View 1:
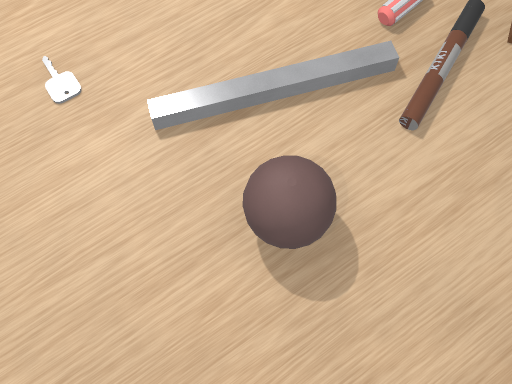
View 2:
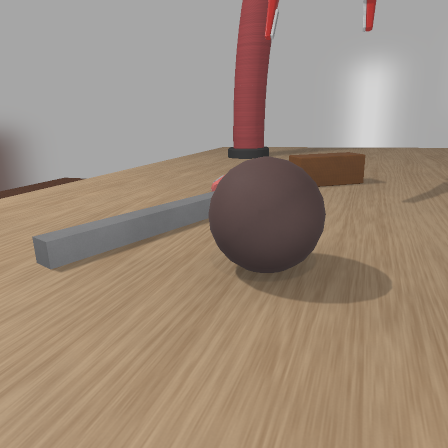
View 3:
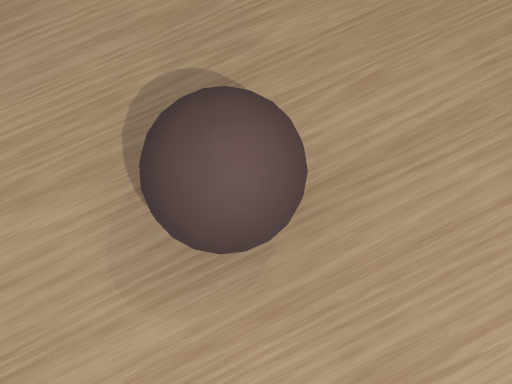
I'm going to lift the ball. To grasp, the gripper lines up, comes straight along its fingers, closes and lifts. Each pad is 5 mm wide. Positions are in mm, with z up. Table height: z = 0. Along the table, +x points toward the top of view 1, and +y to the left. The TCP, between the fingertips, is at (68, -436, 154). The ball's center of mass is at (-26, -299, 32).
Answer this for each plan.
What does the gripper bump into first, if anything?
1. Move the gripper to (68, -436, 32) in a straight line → Nothing
